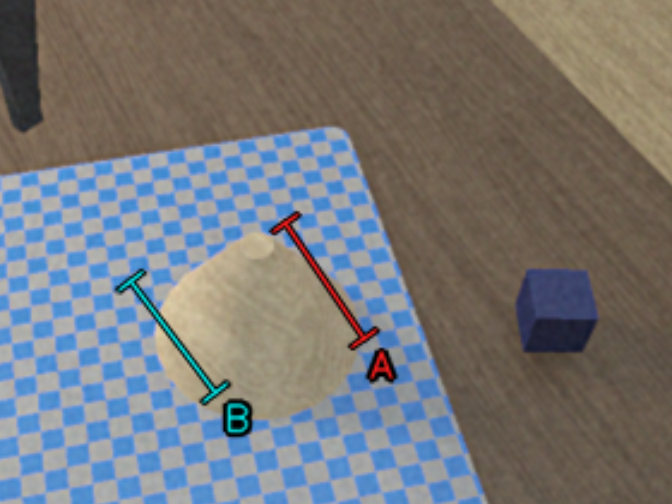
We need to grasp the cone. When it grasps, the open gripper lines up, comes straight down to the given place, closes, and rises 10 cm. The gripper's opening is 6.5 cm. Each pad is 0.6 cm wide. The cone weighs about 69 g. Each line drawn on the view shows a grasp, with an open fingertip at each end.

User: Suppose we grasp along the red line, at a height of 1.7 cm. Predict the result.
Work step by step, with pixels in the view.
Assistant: Open fingertips: (285, 223) and (363, 338)
Way in: clear.
The fingers overlap it by 0.6 cm from their tips.
They meet a corner or a slope.
That's too steep for friction to hold.
Answer: It slips out as the fingers close.
